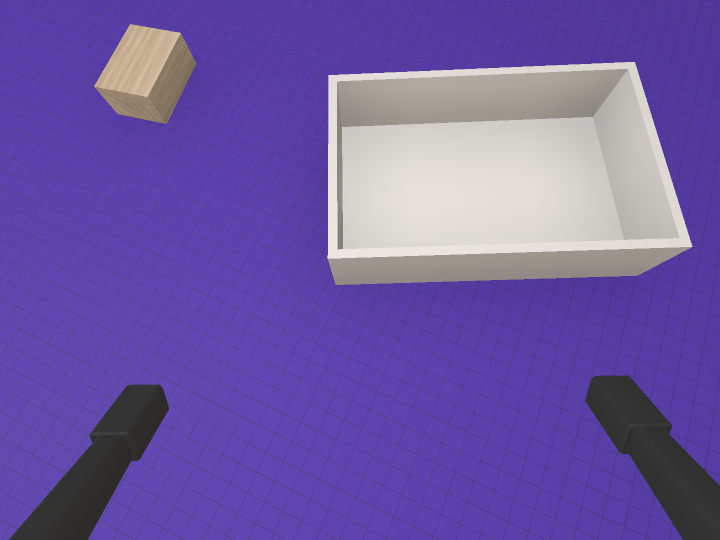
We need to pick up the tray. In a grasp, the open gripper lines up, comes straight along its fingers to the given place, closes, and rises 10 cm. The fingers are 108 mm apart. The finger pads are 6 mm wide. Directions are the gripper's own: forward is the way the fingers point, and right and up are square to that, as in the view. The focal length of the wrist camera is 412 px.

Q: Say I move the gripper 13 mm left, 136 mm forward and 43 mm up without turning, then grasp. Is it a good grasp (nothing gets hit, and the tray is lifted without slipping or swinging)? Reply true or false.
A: true

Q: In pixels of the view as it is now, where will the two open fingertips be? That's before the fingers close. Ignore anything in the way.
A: [236, 144] and [448, 137]

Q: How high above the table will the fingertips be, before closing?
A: 18 mm

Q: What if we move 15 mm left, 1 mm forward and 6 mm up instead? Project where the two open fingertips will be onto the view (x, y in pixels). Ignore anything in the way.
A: [105, 376] and [530, 368]

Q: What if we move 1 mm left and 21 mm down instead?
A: [181, 454] and [567, 449]

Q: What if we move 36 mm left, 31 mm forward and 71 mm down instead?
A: [154, 477] and [422, 473]

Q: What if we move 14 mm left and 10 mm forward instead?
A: [133, 372] and [518, 364]

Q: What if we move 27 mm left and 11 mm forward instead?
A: [90, 371] and [470, 364]

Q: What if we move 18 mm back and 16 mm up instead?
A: [110, 399] and [647, 389]
